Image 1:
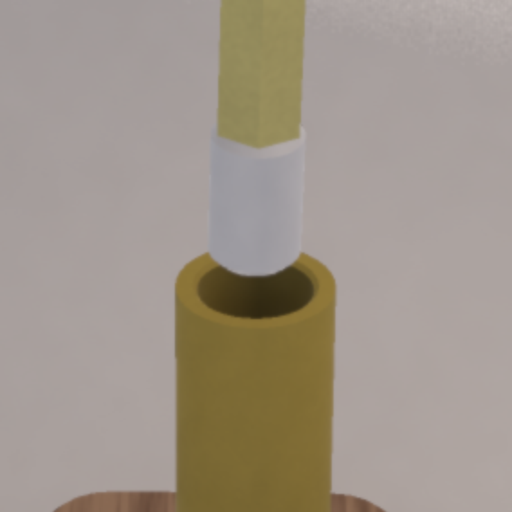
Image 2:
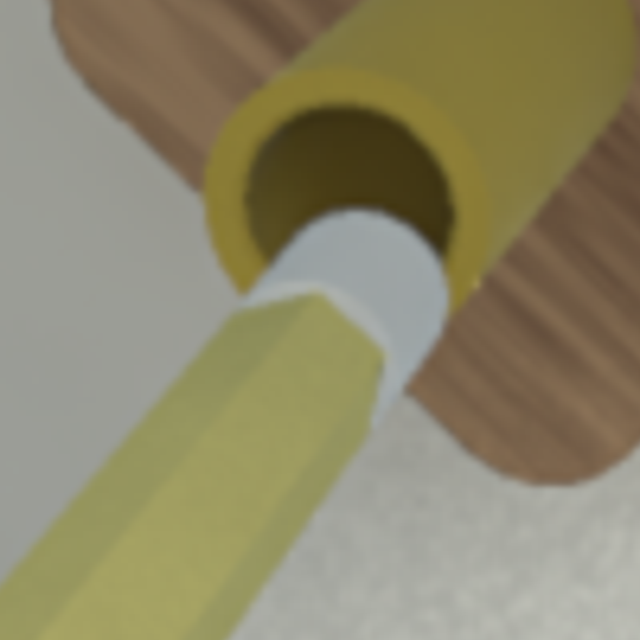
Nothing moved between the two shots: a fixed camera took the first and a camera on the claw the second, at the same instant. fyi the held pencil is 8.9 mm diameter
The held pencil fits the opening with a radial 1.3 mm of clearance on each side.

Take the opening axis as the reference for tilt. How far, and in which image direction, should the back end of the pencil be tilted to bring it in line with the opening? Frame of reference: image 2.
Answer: 2° to the left
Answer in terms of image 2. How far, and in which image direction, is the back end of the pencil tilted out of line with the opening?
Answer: 2° to the right
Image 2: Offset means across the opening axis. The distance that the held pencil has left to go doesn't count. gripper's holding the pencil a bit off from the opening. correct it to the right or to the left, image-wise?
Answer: to the left
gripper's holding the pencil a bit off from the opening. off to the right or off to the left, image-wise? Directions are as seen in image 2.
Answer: to the right
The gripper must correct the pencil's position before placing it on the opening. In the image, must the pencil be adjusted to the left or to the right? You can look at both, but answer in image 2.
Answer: To the left
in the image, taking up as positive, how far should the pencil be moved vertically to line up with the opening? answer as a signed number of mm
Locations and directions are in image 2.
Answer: +2.7 mm
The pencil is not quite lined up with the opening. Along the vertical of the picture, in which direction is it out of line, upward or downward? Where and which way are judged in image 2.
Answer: Downward
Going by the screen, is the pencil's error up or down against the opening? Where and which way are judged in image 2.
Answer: The error is down on the screen.
